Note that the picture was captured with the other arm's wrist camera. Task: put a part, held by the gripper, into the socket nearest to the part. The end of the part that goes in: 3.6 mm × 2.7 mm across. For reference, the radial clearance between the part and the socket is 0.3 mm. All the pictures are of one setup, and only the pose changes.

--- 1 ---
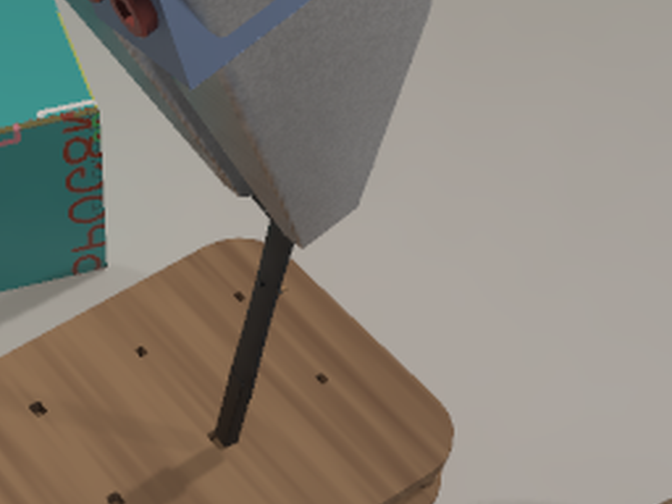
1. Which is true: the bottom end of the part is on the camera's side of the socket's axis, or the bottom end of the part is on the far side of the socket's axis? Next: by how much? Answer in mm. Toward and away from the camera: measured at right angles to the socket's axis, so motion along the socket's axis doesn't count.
camera's side, 2 mm
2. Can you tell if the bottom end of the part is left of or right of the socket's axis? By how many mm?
right, 1 mm
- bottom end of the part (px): (225, 438)

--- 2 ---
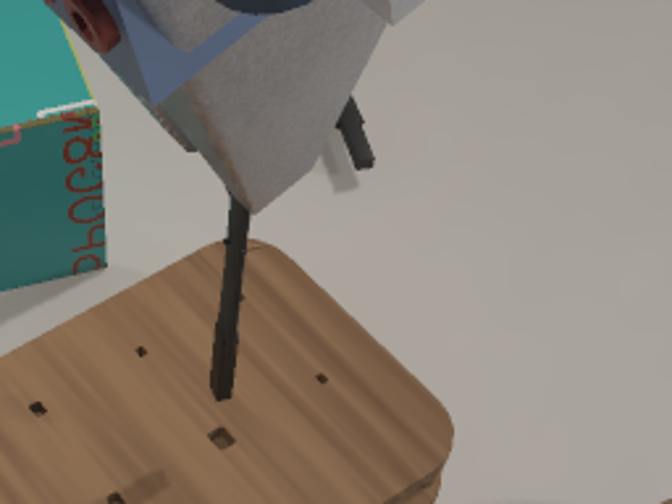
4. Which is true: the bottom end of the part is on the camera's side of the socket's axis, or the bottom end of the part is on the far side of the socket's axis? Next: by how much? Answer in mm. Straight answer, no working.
camera's side, 1 mm
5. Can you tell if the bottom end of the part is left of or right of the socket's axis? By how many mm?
left, 1 mm
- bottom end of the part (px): (220, 391)
